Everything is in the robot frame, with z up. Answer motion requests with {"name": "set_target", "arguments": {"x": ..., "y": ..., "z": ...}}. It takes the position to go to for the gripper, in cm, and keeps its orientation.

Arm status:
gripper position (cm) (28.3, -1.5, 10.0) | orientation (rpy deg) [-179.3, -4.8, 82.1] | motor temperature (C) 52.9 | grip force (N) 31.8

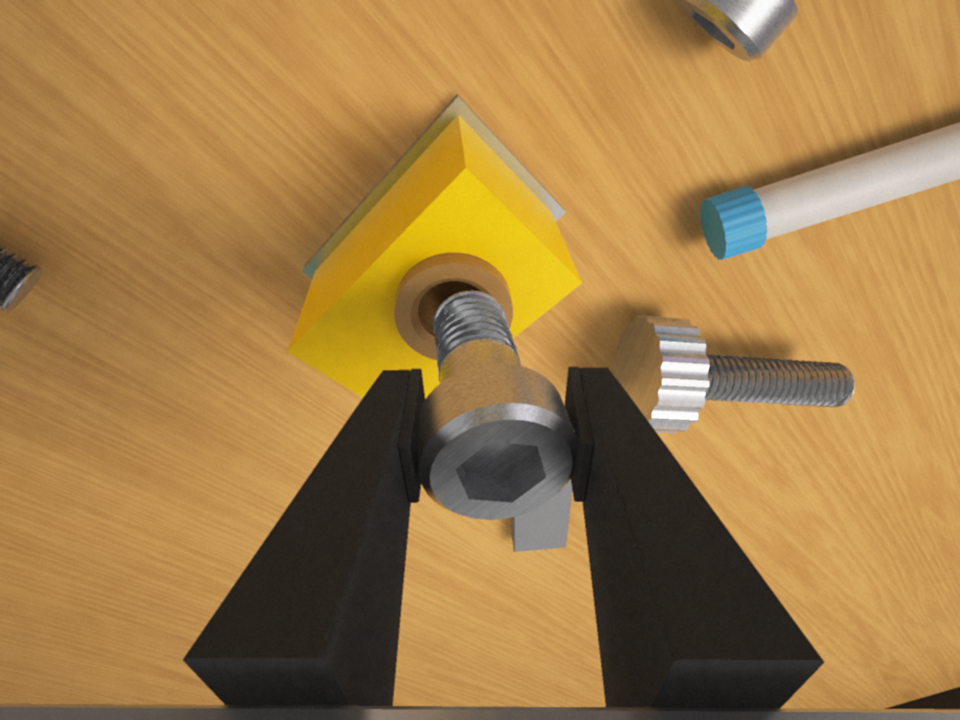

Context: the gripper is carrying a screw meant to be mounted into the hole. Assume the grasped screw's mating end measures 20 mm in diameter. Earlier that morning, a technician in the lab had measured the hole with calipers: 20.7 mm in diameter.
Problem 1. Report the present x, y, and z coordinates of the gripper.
(28.3, -1.5, 10.0)
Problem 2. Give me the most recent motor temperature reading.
52.9 C
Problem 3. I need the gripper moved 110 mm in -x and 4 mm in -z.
{"name": "set_target", "arguments": {"x": 17.3, "y": -1.5, "z": 9.6}}
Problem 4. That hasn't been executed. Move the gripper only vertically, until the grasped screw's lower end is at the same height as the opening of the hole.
{"name": "set_target", "arguments": {"x": 28.3, "y": -1.5, "z": 9.3}}
